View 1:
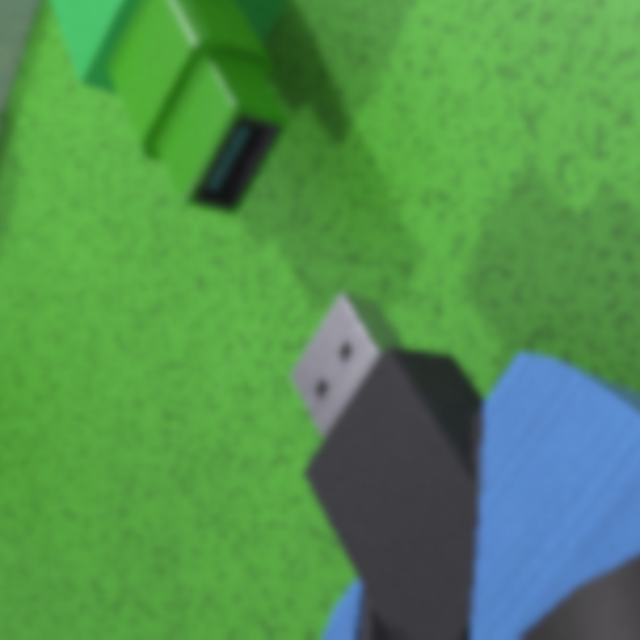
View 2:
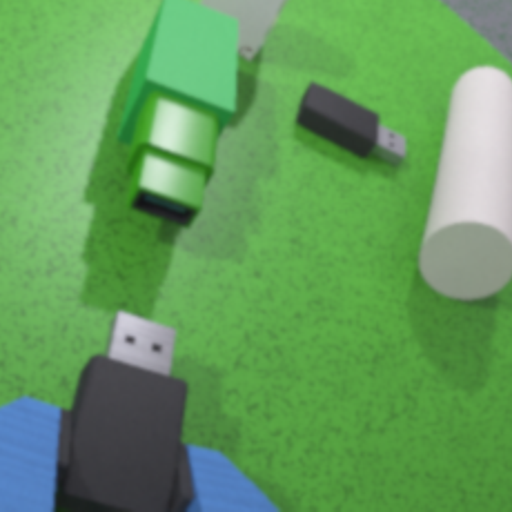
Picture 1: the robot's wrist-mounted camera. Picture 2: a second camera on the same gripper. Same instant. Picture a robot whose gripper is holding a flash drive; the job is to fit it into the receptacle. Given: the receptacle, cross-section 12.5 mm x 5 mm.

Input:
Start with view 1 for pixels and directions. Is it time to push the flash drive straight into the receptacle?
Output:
Yes. It's lined up and straight, so guide it straight in.
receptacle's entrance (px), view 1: (236, 164)
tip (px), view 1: (331, 336)
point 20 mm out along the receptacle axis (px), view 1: (290, 263)
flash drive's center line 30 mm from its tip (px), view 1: (456, 545)
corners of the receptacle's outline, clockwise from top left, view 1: (241, 119), (276, 128), (231, 206), (197, 198)
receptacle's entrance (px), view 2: (163, 208)
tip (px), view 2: (143, 325)
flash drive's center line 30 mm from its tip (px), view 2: (117, 462)
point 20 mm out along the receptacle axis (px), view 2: (152, 276)
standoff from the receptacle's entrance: 0.033 m
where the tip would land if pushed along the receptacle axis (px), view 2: (163, 208)
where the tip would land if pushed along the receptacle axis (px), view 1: (236, 163)
